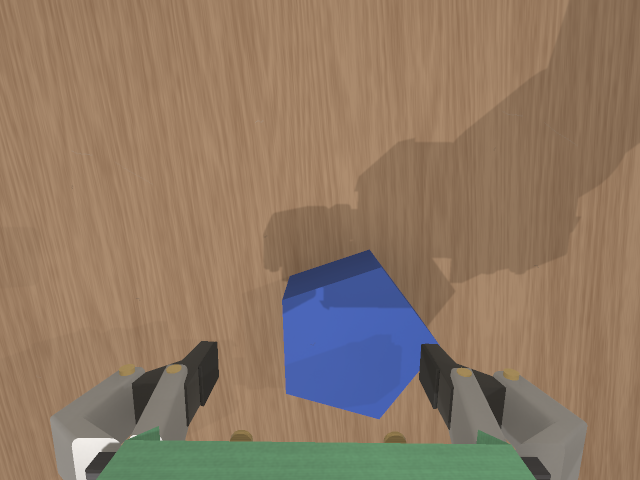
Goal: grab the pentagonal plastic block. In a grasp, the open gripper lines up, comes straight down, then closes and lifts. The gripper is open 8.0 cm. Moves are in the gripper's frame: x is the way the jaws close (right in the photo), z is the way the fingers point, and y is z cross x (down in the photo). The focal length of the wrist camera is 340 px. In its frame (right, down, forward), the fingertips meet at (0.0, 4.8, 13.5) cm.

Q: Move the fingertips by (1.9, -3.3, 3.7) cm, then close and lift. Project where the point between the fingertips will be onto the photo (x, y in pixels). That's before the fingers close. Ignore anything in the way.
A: (358, 257)

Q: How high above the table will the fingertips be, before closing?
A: 2.2 cm

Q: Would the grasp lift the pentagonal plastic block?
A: No.

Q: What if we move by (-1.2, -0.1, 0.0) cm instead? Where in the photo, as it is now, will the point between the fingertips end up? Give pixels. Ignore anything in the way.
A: (289, 357)

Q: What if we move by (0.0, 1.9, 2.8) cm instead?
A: (319, 365)

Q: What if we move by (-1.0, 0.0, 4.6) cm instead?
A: (301, 313)

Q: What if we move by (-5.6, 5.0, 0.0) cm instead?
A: (186, 467)
